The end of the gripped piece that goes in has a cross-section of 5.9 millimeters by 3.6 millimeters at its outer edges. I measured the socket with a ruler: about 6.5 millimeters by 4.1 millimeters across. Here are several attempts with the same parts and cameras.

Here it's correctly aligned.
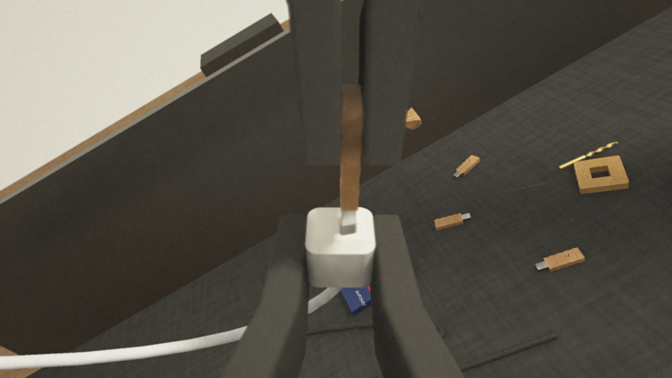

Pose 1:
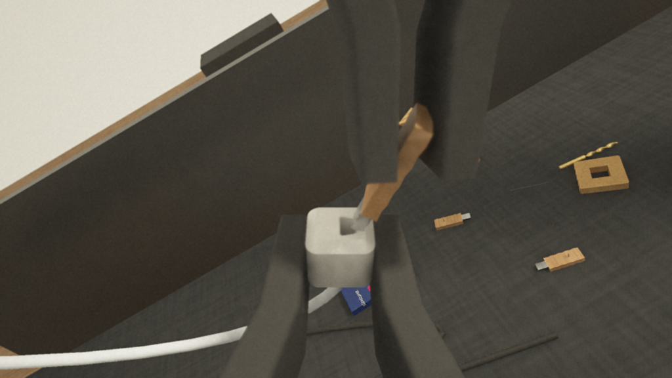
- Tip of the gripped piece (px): (358, 223)

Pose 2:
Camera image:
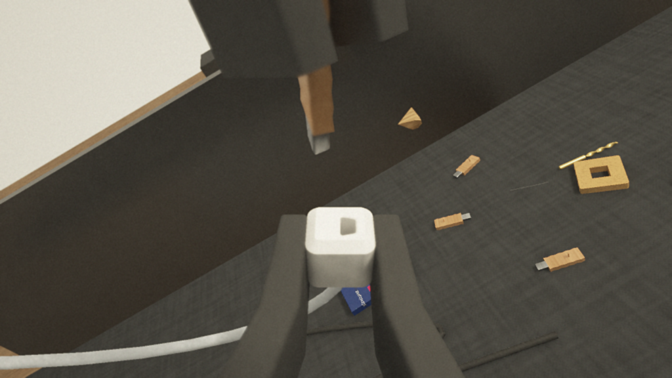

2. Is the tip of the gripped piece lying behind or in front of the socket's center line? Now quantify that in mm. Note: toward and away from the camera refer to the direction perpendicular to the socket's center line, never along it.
In front, 2.0 mm
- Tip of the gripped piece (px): (319, 143)

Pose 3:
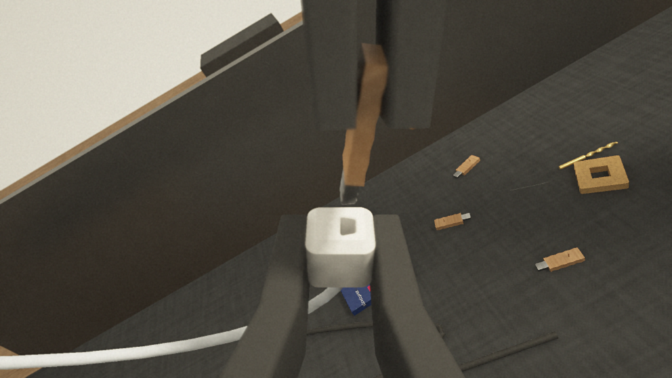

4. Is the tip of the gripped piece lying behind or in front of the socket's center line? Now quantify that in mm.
In front, 2.5 mm
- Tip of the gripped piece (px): (347, 196)

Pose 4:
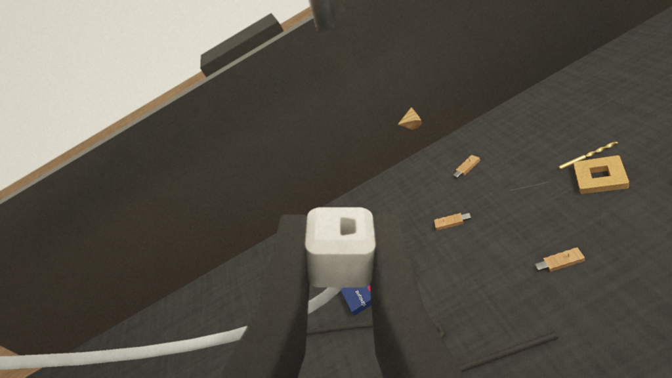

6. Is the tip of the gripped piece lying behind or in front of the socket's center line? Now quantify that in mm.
In front, 1.3 mm
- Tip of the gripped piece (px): (333, 24)

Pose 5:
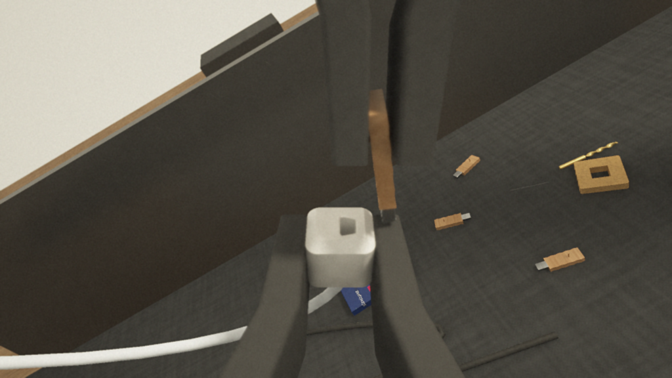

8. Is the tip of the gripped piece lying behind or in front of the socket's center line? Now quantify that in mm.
Behind, 4.3 mm
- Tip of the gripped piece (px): (388, 215)

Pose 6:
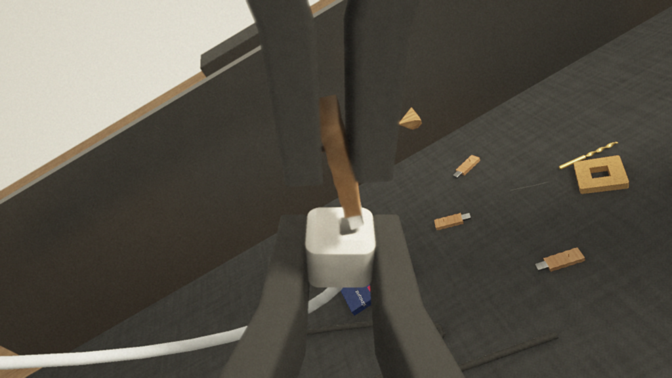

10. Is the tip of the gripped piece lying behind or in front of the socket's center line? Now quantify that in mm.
Behind, 0.2 mm
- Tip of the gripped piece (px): (356, 219)

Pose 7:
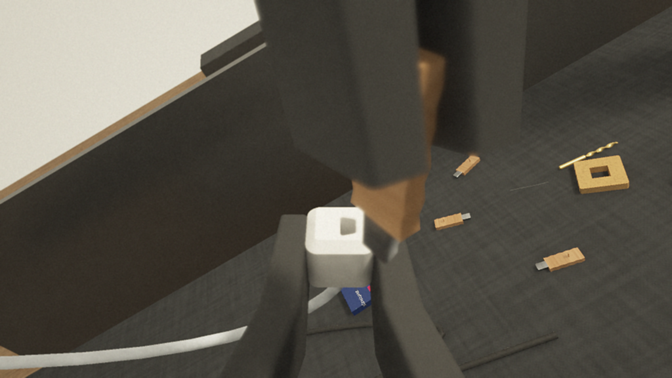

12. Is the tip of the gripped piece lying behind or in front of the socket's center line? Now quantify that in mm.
In front, 26.3 mm
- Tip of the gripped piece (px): (380, 248)
